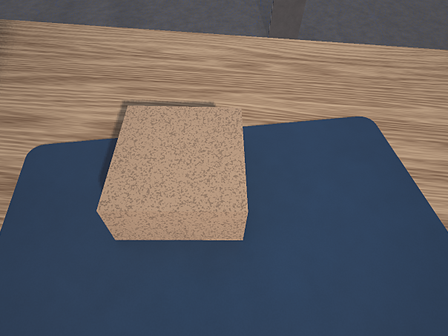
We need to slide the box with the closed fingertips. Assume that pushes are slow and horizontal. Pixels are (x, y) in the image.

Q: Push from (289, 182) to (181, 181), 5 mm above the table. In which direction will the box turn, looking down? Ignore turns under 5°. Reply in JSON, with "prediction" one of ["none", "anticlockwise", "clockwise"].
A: {"prediction": "none"}
